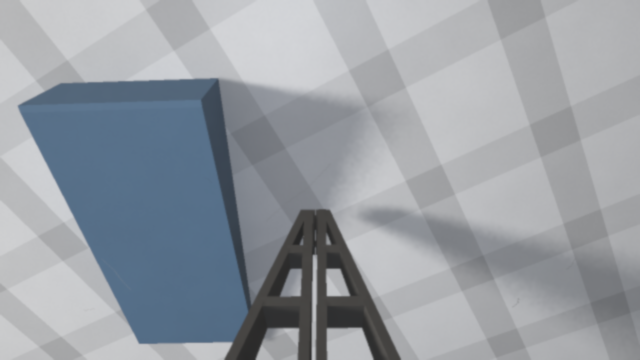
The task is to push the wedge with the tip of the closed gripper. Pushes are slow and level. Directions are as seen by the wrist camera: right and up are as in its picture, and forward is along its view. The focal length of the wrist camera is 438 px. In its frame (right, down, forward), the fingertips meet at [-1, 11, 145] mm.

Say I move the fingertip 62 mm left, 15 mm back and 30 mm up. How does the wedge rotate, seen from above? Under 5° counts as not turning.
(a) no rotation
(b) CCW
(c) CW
b

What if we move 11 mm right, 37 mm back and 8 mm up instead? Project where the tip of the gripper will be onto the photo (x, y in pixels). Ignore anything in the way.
[359, 194]
